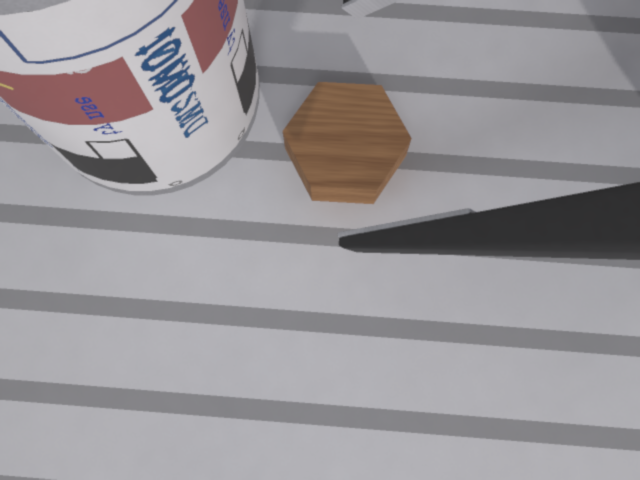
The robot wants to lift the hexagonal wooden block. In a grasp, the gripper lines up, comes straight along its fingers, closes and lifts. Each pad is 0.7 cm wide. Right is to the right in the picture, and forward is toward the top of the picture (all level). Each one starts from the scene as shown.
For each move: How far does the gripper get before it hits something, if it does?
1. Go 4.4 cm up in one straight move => All the way
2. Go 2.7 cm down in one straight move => All the way
